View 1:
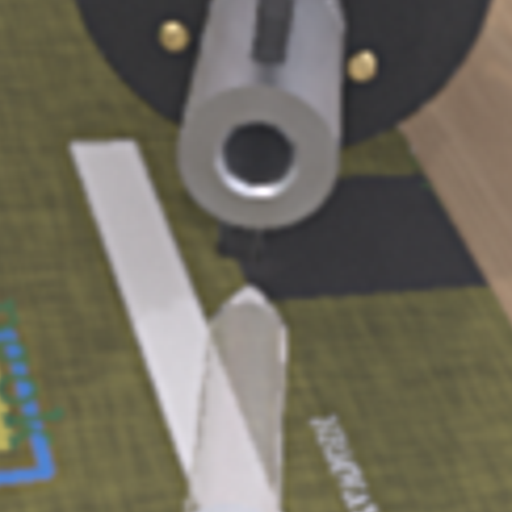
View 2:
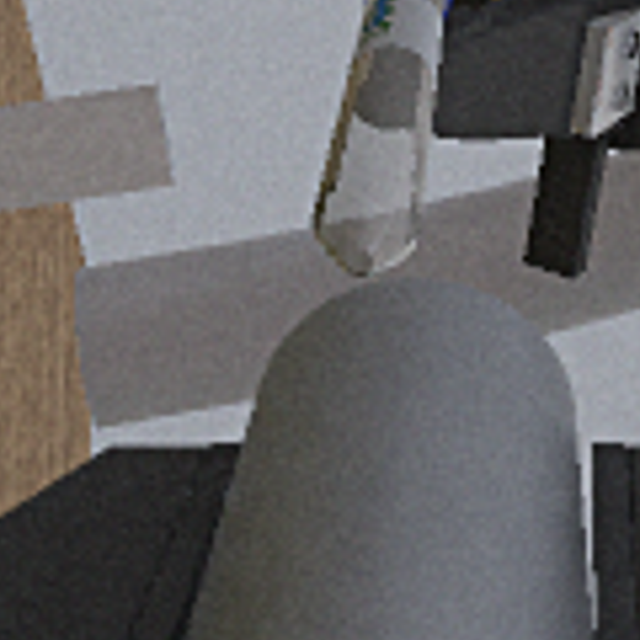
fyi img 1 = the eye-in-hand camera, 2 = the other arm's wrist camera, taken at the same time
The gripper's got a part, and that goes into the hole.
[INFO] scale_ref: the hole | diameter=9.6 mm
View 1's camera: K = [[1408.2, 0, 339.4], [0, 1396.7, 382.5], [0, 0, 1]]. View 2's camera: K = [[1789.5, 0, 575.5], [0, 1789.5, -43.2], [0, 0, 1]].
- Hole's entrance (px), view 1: (257, 158)
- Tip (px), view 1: (249, 295)
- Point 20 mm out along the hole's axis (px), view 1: (247, 236)
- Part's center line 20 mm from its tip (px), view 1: (241, 397)
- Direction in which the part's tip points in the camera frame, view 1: [-0.01, -0.60, 0.80]
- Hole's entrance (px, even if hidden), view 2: (415, 428)
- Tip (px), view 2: (359, 263)
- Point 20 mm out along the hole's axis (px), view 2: (428, 300)
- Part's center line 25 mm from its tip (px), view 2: (380, 149)
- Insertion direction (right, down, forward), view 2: [0.04, 0.23, -0.97]
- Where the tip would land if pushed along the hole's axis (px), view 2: (329, 410)
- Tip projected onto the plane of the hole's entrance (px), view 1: (262, 196)

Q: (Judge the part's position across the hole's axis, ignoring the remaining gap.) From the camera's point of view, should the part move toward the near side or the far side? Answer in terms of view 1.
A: Toward the near side.

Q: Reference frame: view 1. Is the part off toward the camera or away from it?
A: away

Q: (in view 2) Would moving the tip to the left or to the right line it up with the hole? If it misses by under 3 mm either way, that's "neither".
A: Right
